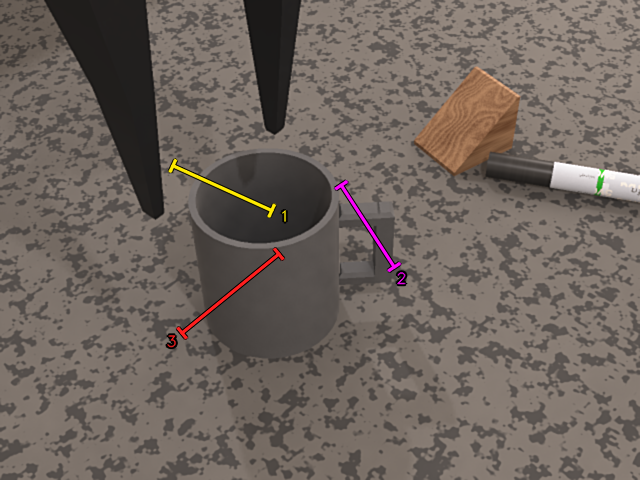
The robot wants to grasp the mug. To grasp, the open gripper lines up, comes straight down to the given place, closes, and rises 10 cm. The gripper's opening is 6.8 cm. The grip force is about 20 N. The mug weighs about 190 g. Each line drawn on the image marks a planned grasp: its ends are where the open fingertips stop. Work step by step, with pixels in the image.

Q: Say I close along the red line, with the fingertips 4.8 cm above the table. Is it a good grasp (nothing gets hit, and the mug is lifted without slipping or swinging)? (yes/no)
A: Open fingertips: [182, 333] and [278, 254]
Way in: clear.
The fingers overlap it by 3.4 cm from their tips.
Width at the pads: 0.6 cm
Once gripped, the pads press on it about 5° from head-on.
Weight: about 190 g
Center of mass: [280, 261], 3.9 cm horizontally from the middle of where it's gripped
The pads can hold that.
Answer: yes
